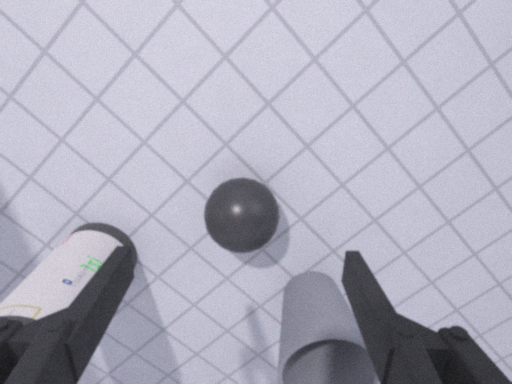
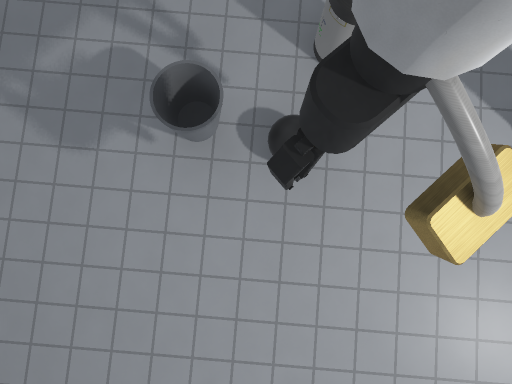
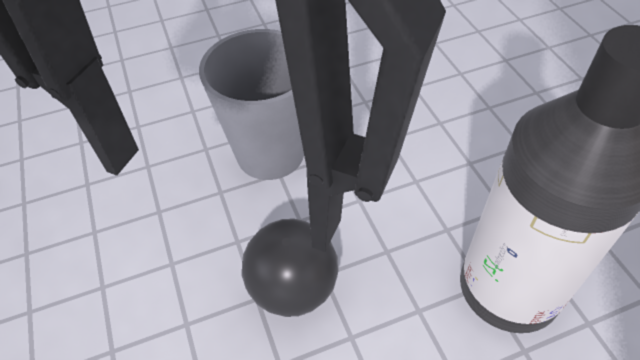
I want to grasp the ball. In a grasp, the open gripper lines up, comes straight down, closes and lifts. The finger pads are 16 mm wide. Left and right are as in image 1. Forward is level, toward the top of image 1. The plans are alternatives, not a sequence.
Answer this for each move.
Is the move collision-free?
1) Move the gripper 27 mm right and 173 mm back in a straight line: Yes.
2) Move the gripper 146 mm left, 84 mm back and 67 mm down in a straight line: No.
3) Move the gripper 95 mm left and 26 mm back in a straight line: Yes.
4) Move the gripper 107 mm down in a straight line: Yes.
